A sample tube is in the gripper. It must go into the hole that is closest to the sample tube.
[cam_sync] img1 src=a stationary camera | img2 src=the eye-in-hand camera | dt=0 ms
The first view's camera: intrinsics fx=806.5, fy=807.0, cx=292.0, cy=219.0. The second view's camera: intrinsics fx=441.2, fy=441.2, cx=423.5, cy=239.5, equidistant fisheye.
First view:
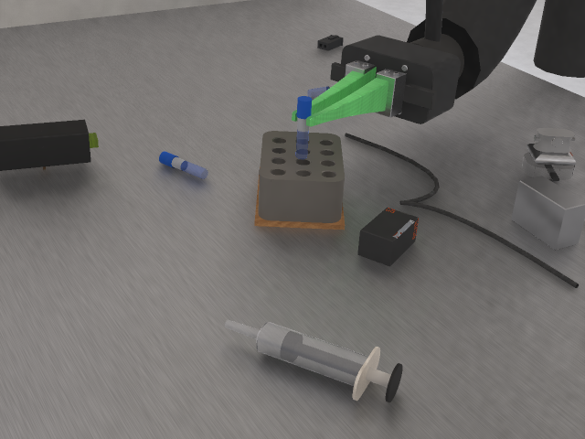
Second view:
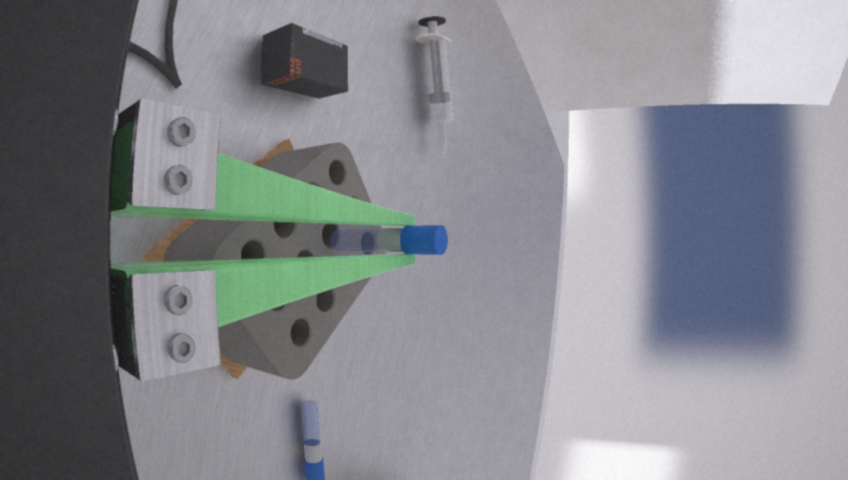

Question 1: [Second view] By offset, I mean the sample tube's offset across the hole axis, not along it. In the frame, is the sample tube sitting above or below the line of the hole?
Below

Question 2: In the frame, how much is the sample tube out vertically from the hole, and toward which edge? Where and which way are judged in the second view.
2.0 mm, toward the bottom edge

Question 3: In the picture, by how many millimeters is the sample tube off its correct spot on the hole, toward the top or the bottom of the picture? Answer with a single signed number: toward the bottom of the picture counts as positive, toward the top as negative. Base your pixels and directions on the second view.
+2.0 mm
